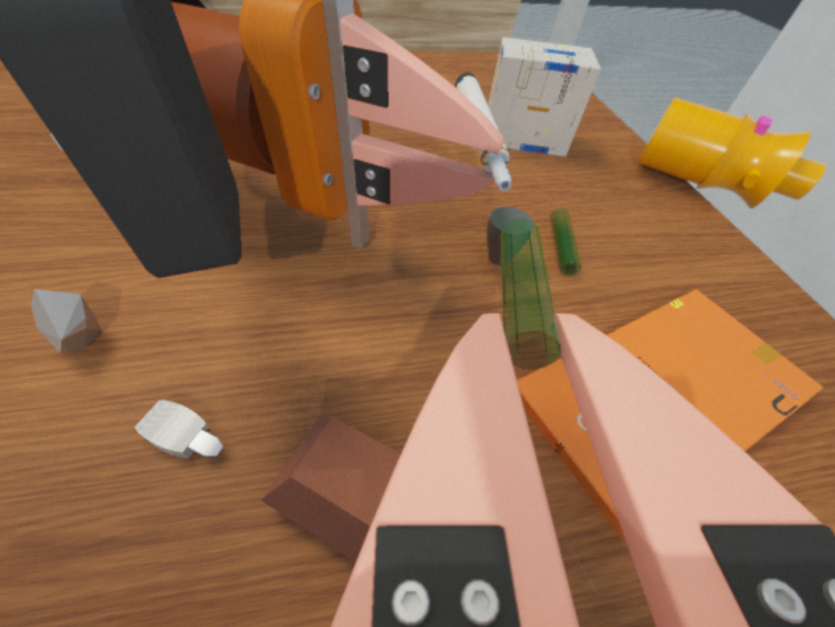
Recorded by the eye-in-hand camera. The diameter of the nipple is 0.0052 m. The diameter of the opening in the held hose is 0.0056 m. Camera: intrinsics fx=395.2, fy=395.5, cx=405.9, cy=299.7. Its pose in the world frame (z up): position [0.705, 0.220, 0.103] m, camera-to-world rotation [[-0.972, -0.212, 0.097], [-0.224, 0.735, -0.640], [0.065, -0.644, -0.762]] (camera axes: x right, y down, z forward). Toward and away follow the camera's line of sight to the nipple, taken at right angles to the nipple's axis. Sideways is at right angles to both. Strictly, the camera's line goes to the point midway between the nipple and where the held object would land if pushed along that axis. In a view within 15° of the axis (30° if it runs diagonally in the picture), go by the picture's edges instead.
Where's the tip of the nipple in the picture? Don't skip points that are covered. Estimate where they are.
(505,185)
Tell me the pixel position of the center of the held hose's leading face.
(519,234)
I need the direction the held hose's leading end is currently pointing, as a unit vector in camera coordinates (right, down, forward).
[0.17, -0.61, 0.77]
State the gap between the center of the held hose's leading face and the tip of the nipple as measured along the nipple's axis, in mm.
24.2
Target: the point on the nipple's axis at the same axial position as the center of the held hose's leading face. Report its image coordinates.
(523,233)
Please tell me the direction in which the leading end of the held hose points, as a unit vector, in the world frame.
[0.04, -0.98, -0.18]
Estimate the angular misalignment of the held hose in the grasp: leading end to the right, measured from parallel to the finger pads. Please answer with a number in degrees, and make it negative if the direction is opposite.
10.2
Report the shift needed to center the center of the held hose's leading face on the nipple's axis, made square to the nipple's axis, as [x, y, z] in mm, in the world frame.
[-1.0, -0.3, 0.4]
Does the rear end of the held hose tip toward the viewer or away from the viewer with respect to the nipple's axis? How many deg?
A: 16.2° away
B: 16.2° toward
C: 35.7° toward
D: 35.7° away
B
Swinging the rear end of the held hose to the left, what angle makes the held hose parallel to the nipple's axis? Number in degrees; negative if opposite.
-6.6
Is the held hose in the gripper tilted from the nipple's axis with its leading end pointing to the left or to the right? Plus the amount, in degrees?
6.6° right
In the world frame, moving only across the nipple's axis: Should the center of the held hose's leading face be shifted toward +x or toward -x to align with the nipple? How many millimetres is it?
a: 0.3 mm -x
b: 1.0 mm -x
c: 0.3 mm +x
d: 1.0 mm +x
b
